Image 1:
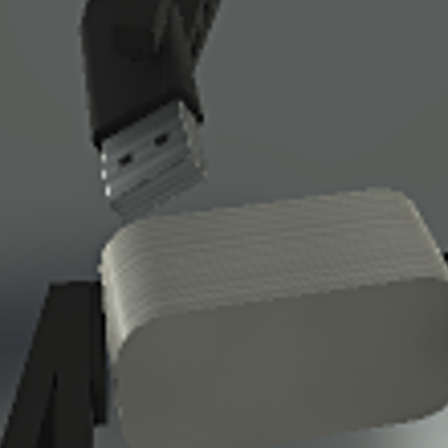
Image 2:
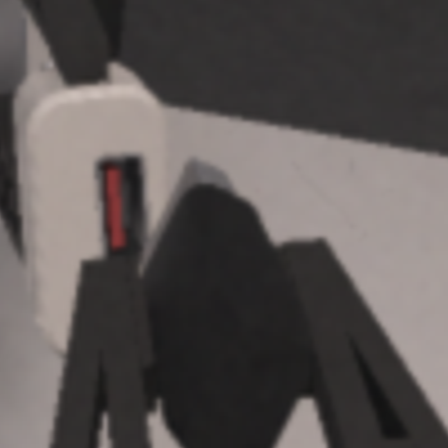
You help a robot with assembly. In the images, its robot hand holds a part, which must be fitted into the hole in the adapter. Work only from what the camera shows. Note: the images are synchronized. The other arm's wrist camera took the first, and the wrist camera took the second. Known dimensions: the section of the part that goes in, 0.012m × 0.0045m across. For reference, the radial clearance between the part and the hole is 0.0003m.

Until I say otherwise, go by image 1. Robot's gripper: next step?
Swing the part's tail end 3 deg to the left and 6 deg away from the viewer, pivoting on its tip. Turn it 30 deg anticlockwise, as seen from its tail end. Move the part 6 mm to the right and 1 mm toward the viewer. Then push it straight in.

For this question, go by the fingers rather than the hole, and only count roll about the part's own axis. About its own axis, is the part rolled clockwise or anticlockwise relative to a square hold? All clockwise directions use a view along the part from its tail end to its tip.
clockwise
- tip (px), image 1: (158, 191)
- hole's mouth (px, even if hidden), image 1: (246, 288)
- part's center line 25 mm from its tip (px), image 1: (138, 73)
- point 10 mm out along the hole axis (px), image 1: (228, 233)
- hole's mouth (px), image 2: (123, 209)
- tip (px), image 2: (184, 214)
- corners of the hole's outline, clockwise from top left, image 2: (98, 160), (140, 155), (147, 257), (106, 263)
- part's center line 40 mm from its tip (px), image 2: (239, 379)
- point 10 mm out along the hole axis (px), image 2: (139, 234)
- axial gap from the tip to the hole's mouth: 24 mm
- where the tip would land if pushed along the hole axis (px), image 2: (140, 157)
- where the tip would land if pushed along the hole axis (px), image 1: (189, 316)
